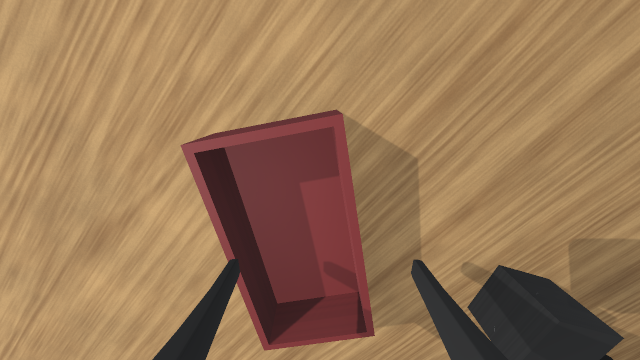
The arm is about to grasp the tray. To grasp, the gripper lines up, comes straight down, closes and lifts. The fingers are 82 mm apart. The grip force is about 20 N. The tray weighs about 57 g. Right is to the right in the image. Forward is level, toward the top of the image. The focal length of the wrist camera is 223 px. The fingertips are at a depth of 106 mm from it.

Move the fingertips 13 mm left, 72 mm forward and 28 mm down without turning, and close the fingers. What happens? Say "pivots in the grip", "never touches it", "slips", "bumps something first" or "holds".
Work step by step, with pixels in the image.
Open fingertips: (213, 103) and (384, 105)
Their height above the table: 5 mm
Way in: clear.
The fingers overlap it by 25 mm from their tips.
They meet a corner or a slope.
That's too steep for friction to hold.
Answer: slips

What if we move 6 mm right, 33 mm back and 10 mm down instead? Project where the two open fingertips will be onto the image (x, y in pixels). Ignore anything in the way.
(262, 300) and (406, 300)

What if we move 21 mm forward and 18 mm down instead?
(245, 209) and (404, 210)

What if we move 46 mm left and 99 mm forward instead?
(53, 15) and (311, 18)
